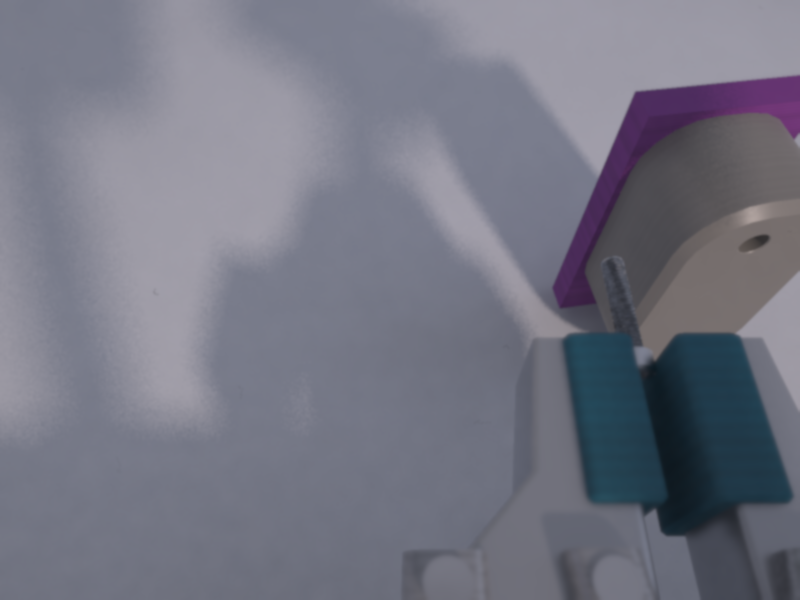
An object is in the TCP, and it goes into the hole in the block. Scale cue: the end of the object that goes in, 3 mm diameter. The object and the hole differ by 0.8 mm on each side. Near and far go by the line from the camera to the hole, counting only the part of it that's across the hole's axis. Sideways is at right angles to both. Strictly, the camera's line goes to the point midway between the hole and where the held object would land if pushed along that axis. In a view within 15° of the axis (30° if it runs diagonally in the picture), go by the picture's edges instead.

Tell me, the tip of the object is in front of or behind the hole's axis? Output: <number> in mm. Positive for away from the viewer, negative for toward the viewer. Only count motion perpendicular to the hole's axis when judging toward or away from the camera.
-21.4
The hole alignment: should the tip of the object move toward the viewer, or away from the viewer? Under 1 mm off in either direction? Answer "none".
away
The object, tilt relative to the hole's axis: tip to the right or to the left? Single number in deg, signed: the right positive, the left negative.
8
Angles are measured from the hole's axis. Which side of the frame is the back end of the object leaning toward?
Left
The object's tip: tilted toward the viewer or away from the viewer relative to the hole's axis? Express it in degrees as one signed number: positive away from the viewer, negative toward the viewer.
6
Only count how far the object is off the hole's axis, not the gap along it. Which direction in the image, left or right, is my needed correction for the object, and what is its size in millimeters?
Right, 17.8 mm
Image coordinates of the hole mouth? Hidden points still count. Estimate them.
(754, 244)
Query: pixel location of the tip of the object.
(611, 262)
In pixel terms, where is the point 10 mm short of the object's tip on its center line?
(626, 326)
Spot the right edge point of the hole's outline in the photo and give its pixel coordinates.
(769, 237)
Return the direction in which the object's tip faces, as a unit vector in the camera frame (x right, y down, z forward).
[0.00, -0.84, 0.54]
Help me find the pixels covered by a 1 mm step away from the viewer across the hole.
2.9
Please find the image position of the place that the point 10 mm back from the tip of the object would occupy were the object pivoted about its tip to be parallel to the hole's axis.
(638, 325)
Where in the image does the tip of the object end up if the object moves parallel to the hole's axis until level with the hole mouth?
(601, 237)
